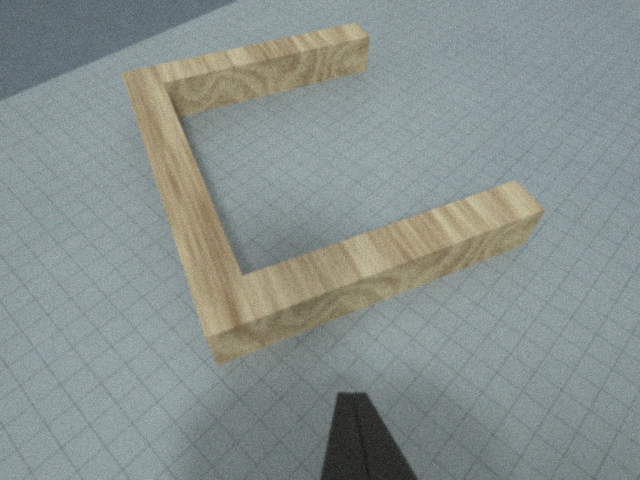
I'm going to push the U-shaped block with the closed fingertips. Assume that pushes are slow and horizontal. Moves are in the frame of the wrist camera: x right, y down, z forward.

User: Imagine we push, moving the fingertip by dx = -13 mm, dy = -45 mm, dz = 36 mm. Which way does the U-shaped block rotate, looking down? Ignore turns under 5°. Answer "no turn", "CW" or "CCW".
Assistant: no turn
